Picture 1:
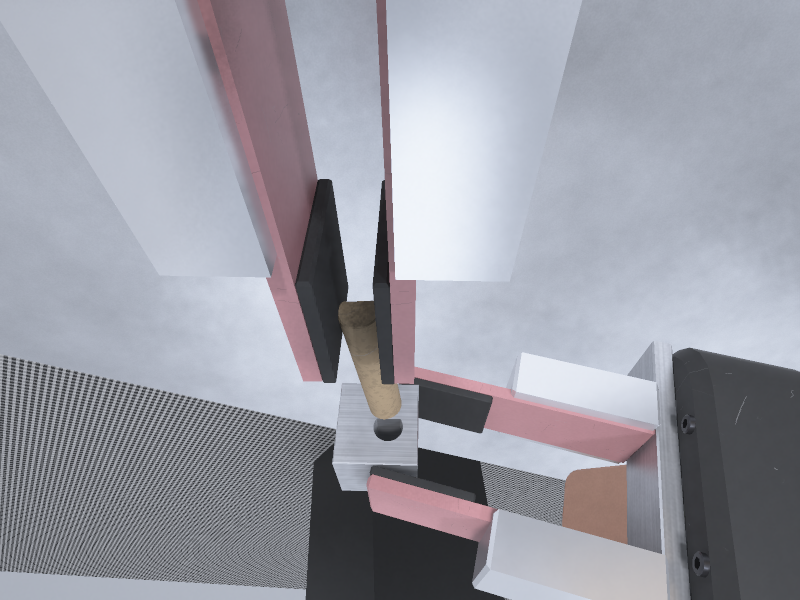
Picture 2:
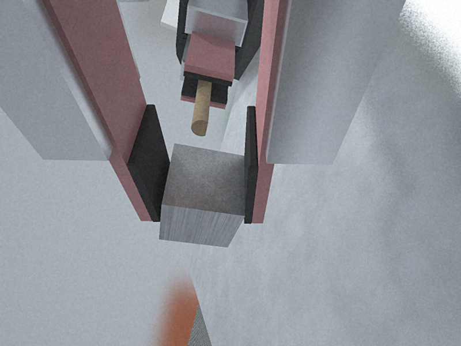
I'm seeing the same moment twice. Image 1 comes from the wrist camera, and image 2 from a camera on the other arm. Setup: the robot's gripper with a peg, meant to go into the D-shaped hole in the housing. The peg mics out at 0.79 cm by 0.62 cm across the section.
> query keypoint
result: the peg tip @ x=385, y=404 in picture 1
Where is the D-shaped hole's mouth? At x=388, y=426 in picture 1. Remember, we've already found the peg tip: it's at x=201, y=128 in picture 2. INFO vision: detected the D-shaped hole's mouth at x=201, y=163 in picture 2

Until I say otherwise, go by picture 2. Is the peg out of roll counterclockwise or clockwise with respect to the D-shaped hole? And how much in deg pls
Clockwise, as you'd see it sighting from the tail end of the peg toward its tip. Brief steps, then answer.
Across its tip, its midline runs from x=193, y=127 to x=208, y=130
Matched to the D-shaped hole, that would run from x=193, y=127 to x=208, y=130
So it's rolled about 0°
Answer: 0°
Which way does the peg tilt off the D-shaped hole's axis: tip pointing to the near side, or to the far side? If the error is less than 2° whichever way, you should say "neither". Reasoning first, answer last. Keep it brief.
Tip at x=201, y=128
30 mm back along its center line: x=205, y=89
If it were straight, that would be at x=206, y=84
The difference has a component of 5.0 px to the far side
At about 1.86 px/mm, that's 5.0 / 1.86 = 2.7 mm
Its tail end leans asin(2.7 / 30) = 5° that way, so its tip points to the near side
Answer: near side
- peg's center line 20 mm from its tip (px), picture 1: x=373, y=362
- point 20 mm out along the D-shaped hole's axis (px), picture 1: x=385, y=393
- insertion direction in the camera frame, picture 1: [0.01, 0.61, 0.80]
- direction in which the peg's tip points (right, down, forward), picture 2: [0.01, 0.73, -0.68]
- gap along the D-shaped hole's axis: 17.8 mm
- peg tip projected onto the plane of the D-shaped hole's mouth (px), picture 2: x=196, y=162
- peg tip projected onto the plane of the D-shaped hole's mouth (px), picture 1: x=388, y=433
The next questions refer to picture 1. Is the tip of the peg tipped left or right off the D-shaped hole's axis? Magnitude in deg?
5° right
